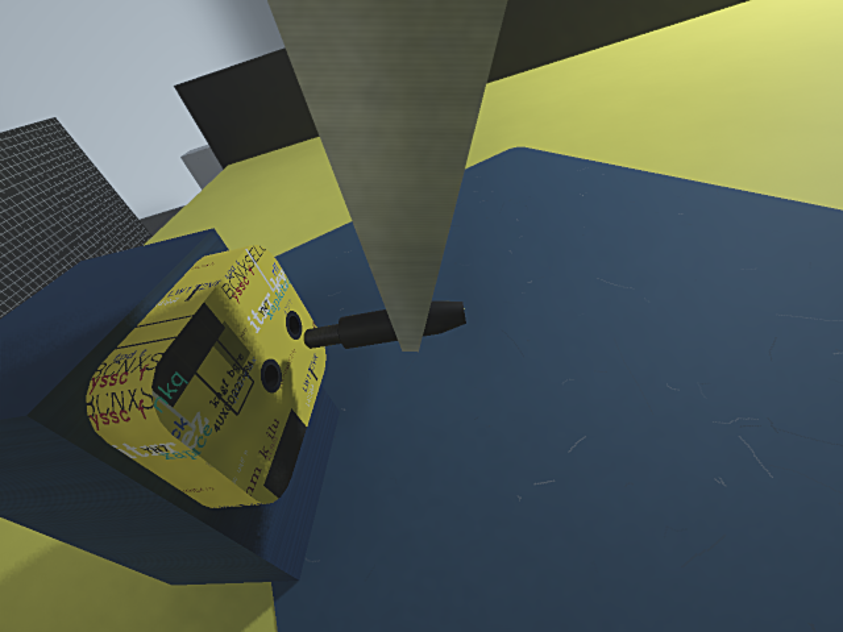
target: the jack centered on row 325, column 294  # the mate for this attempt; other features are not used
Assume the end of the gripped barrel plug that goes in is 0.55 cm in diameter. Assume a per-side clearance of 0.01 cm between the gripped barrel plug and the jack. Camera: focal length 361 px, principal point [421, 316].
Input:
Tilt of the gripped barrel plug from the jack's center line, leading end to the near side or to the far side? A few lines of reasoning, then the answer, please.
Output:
Leading end at [306, 339]
30 mm back along its center line: [412, 321]
If it were straight, that would be at [411, 321]
The difference has a component of 1.5 px to the far side
At about 0.82 px/mm, that's 1.5 / 0.82 = 1.8 mm
Its back end leans asin(1.8 / 30) = 3° that way, so its leading end points to the near side
Final answer: near side

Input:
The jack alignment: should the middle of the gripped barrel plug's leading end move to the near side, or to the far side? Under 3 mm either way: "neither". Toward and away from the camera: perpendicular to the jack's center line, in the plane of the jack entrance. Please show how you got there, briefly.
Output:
Leading end at [306, 339], jack at [294, 325]
Gap along the axis ≈ 6.8 mm
Pushed straight in, it lands at [284, 343]
Its miss has a component of 12.6 px to the near side
Scale that way ≈ 1.9 px/mm
Offset = 12.6 / 1.9 = 6.6 mm
Final answer: far side

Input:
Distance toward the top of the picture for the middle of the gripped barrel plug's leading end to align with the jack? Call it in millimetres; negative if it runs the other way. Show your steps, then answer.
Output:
Leading end at [306, 339], jack at [294, 325]
Gap along the axis ≈ 6.8 mm
Pushed straight in, it lands at [284, 343]
Its miss has a component of 16.0 px toward the bottom of the picture
Scale that way ≈ 3.47 px/mm
Offset = 16.0 / 3.47 = 4.6 mm
Final answer: 4.6

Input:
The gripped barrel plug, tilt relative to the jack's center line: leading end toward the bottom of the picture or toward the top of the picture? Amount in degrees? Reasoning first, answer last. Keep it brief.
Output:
Leading end at [306, 339]
30 mm back along its center line: [412, 321]
If it were straight, that would be at [411, 321]
The difference has a component of 0.5 px toward the bottom of the picture
At about 3.8 px/mm, that's 0.5 / 3.8 = 0.1 mm
Its back end leans asin(0.1 / 30) = 0° that way
Final answer: 0°
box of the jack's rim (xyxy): [288, 315, 299, 334]
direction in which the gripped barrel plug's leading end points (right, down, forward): [-0.98, 0.17, 0.13]
